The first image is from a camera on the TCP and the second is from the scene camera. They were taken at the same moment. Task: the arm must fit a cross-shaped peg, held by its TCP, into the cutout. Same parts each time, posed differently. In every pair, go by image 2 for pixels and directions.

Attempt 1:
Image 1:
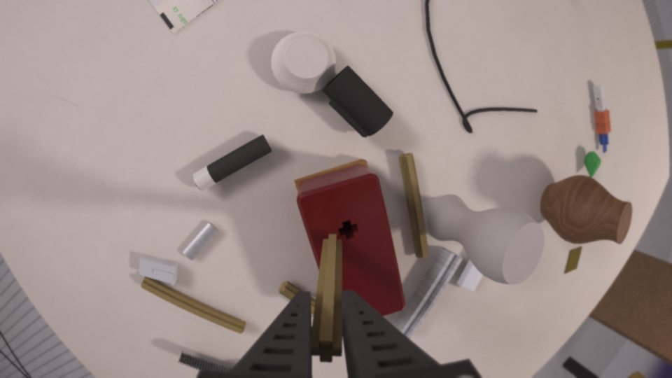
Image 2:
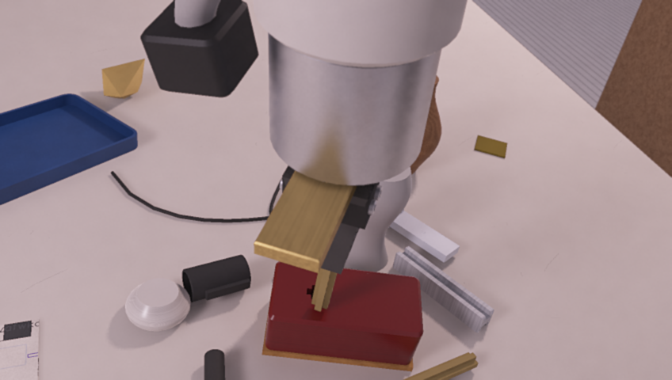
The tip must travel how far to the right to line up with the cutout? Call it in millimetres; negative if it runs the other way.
-4
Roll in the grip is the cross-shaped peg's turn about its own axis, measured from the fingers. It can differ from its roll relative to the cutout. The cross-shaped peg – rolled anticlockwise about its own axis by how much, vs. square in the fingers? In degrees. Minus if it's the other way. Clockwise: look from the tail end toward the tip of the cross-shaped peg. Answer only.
0
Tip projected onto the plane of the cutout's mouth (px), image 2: [319, 306]

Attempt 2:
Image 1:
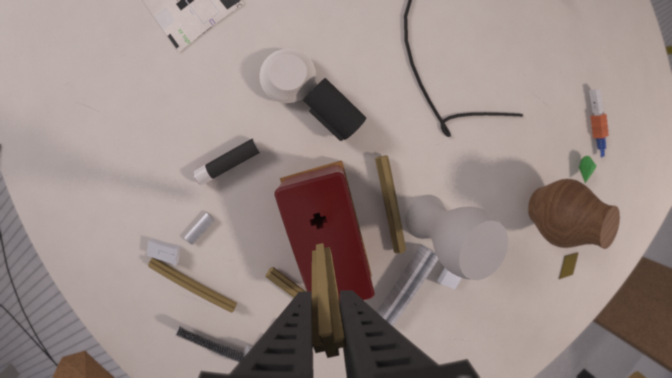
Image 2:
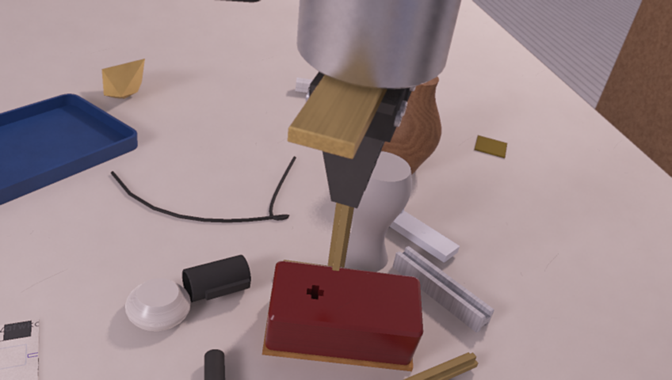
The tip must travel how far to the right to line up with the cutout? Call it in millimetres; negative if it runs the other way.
-8
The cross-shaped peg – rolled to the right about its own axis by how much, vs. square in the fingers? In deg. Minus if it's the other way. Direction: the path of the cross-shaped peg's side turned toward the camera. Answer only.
14
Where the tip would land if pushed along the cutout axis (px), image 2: [329, 292]

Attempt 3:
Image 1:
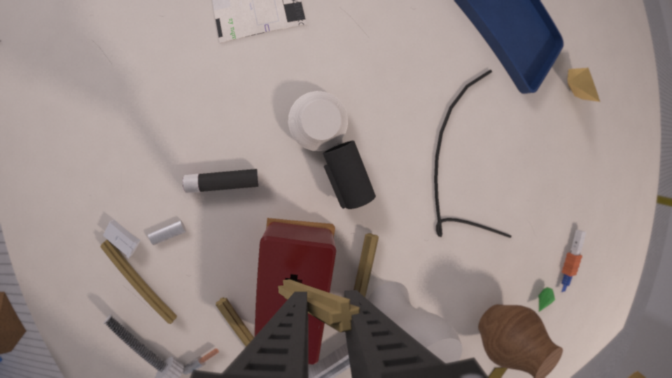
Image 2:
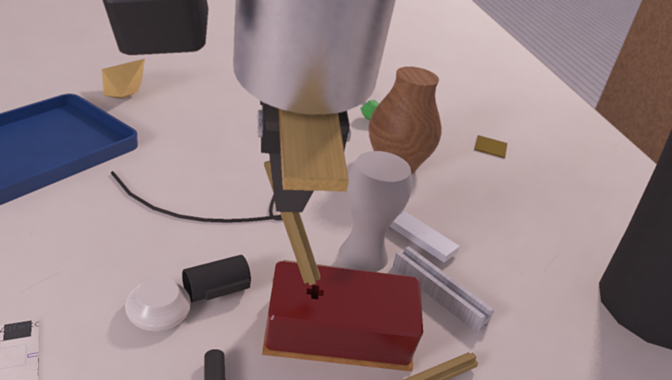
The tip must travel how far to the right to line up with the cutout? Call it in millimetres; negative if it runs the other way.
3
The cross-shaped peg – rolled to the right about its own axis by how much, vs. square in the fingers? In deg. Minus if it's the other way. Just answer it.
3
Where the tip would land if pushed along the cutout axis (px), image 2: [309, 295]

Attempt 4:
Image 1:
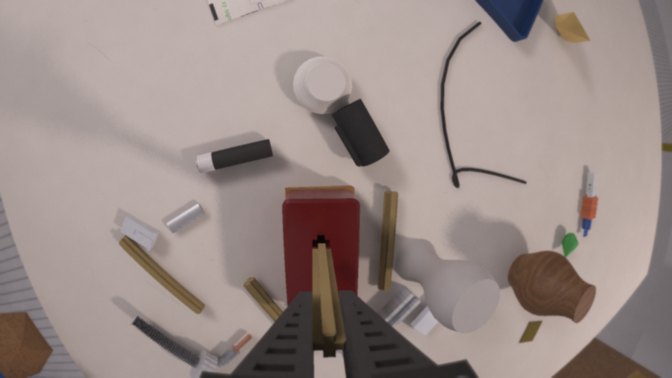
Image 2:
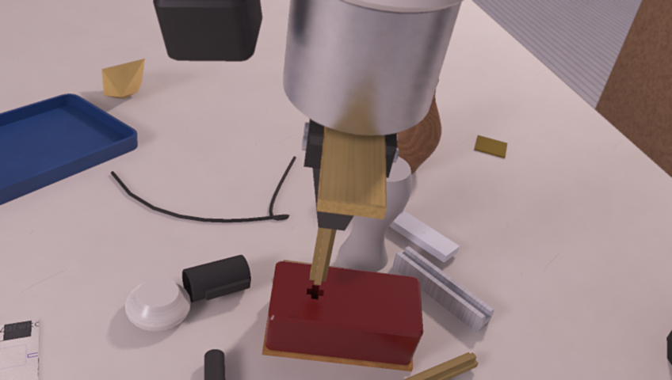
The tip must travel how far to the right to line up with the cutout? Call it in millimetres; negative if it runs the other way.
0
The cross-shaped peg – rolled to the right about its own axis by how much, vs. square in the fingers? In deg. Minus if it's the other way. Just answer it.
0
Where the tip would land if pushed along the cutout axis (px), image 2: [315, 292]
